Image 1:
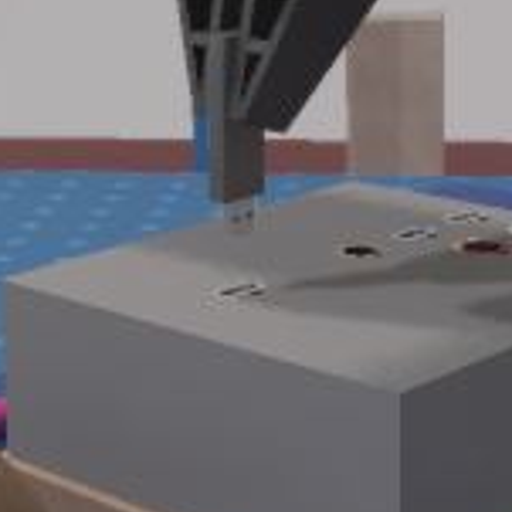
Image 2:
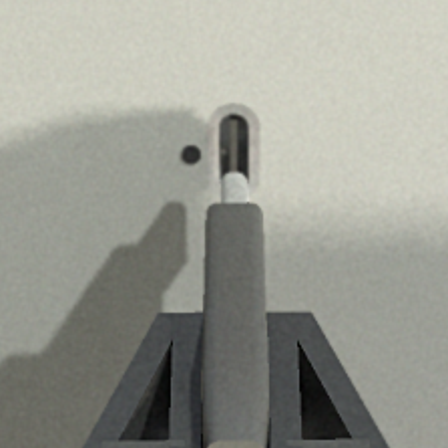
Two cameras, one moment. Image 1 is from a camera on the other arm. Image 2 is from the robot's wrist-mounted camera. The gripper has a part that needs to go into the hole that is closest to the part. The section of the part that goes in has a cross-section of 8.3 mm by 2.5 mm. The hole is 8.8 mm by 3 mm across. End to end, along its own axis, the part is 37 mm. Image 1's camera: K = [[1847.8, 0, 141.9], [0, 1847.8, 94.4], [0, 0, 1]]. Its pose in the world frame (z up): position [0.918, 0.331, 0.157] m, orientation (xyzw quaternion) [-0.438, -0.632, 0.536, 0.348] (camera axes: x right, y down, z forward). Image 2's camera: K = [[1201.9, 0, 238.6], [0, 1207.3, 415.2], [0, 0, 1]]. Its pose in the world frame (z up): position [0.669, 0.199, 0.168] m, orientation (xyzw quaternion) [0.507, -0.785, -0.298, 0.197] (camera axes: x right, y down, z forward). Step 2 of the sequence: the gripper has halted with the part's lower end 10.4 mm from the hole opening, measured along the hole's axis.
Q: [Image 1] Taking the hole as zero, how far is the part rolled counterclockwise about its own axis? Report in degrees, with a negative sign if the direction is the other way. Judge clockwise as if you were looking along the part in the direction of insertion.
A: 0
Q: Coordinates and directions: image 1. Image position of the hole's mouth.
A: (238, 289)
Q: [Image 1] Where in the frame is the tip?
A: (237, 234)
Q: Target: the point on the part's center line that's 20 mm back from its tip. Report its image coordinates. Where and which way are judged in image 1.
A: (235, 125)
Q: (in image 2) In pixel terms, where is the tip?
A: (234, 209)
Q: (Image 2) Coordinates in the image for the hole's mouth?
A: (233, 153)
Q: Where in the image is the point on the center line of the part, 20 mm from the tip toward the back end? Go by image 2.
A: (234, 340)
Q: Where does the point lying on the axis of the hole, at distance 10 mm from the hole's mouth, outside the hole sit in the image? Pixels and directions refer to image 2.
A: (234, 206)
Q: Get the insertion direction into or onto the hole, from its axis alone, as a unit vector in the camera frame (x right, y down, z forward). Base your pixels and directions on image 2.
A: [-0.01, -0.67, 0.75]
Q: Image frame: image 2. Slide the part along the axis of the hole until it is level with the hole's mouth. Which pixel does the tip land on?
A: (233, 153)
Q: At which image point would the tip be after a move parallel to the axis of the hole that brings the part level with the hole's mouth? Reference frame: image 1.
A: (239, 289)
